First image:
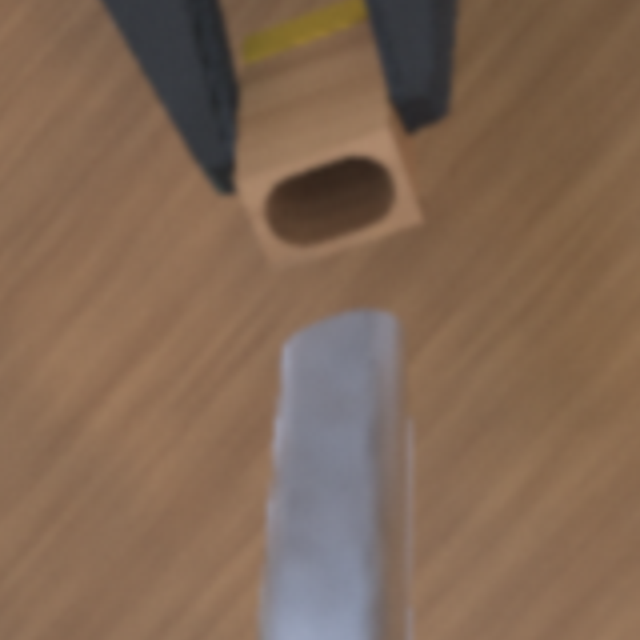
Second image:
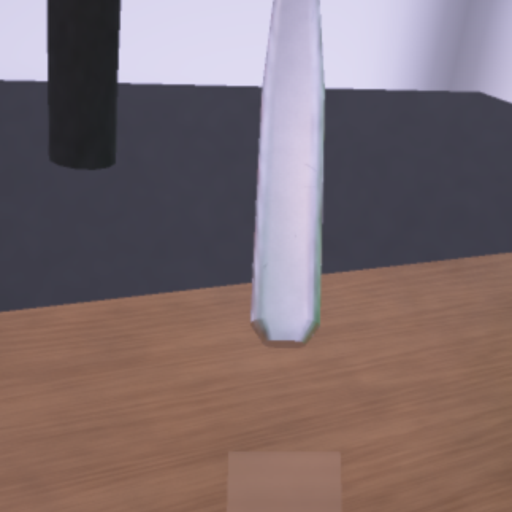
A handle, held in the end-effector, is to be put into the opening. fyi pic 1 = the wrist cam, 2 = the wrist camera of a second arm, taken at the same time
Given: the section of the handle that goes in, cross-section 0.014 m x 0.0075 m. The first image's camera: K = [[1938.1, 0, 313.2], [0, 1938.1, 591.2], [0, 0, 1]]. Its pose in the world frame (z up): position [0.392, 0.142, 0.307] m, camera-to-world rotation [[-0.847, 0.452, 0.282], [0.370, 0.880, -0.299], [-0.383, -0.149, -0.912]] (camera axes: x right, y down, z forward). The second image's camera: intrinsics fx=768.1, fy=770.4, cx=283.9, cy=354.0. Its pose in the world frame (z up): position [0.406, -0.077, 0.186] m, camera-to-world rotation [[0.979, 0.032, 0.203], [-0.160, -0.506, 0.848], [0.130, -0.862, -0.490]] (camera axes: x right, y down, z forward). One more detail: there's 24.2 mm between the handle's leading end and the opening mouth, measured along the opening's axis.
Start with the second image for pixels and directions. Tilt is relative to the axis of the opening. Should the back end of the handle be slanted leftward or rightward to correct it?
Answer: It should be slanted leftward.
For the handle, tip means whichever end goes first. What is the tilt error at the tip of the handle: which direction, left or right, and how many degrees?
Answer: Left, 2°
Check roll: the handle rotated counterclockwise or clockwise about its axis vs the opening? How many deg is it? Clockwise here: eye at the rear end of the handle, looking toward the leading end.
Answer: Clockwise, 2°
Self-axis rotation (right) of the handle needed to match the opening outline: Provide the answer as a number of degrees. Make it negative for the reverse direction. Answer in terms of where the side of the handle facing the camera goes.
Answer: 2
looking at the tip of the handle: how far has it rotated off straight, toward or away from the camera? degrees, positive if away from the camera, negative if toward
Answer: +2°
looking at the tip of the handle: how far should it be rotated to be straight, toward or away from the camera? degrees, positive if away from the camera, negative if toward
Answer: -2°
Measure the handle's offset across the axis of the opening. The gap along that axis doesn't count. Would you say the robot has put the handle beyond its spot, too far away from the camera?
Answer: Yes
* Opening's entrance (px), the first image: (329, 201)
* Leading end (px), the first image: (346, 331)
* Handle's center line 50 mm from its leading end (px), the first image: (334, 597)
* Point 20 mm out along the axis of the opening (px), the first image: (332, 280)
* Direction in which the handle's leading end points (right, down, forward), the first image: [0.03, -0.59, 0.81]
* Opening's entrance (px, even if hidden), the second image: (284, 459)
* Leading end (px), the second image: (284, 344)
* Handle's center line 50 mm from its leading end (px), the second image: (291, 129)
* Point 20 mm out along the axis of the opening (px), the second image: (284, 356)
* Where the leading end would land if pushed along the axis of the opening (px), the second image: (284, 464)
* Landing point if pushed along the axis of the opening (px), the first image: (342, 233)
